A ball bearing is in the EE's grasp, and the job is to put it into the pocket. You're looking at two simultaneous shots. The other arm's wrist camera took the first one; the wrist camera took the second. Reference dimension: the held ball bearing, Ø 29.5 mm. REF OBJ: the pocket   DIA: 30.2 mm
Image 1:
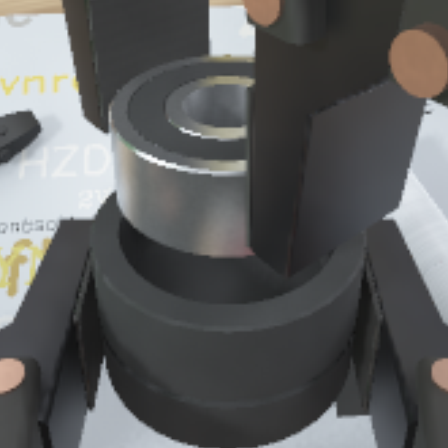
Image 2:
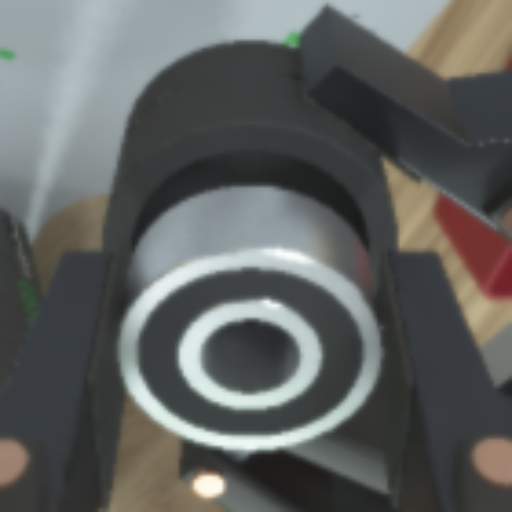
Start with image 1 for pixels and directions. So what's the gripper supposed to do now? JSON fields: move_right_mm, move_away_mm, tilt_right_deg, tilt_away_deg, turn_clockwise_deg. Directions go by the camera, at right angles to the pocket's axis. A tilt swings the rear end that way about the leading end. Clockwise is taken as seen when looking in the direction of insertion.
{"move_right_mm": 0.1, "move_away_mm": 0.0, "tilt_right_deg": 0, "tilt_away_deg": 0, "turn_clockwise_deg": 0}
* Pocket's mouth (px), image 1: [228, 223]
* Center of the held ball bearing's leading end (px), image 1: [227, 181]
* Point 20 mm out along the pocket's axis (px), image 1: [228, 97]
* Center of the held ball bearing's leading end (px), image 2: [250, 287]
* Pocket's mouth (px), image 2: [250, 250]
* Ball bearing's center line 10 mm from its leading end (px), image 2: [250, 346]
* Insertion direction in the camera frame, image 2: [-0.01, -0.49, 0.87]
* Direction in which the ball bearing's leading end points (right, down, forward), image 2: [-0.01, -0.49, 0.87]
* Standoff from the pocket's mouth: 7 mm
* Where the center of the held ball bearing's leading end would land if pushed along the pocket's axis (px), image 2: [250, 250]
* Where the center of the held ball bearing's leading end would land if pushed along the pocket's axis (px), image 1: [227, 223]
